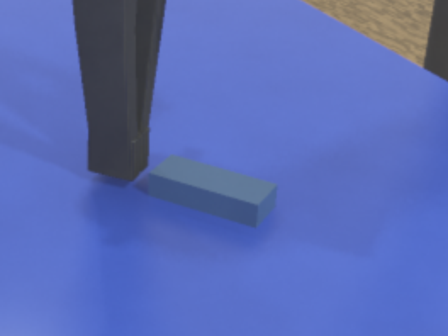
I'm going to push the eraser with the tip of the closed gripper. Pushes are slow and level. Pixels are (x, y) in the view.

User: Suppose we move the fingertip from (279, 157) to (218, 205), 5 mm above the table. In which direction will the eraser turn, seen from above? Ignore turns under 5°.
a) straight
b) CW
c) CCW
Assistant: b
